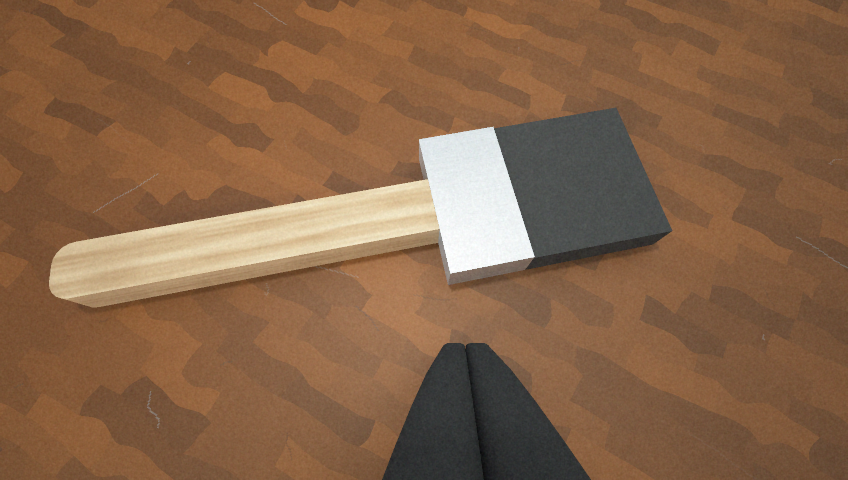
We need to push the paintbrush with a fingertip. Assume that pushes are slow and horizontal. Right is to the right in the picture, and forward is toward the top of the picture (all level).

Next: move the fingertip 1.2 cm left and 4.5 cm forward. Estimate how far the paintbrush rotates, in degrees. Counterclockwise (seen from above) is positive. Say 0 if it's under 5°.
0

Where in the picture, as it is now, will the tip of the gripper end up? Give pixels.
[423, 213]

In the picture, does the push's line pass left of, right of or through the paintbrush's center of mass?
Through it
